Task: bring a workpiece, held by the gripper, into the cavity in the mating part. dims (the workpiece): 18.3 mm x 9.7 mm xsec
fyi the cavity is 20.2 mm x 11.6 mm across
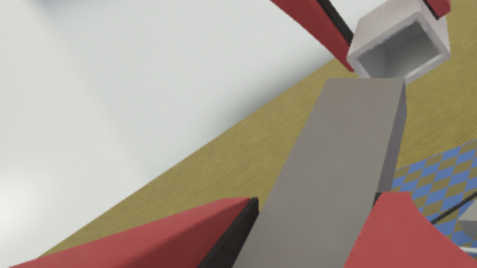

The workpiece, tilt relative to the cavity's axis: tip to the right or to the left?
right
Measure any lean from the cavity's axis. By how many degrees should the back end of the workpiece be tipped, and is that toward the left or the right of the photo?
4°, toward the right.
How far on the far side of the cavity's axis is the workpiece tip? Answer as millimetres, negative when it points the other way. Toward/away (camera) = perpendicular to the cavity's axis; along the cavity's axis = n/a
1.0
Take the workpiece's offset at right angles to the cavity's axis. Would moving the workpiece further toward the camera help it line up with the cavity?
Yes
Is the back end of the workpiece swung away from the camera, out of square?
Yes
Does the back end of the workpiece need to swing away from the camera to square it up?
No
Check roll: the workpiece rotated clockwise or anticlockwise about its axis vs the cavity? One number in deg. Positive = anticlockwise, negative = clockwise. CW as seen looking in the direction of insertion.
-31
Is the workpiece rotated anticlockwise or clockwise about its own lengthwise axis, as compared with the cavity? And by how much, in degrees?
clockwise, 31°
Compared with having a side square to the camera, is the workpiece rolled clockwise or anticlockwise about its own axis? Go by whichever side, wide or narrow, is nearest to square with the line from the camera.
anticlockwise
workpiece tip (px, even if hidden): (368, 95)
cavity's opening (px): (398, 57)
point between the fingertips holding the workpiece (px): (318, 217)
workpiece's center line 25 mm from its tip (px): (347, 153)
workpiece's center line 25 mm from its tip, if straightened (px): (358, 145)
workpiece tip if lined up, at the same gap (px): (394, 95)
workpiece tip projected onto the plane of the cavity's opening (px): (375, 57)
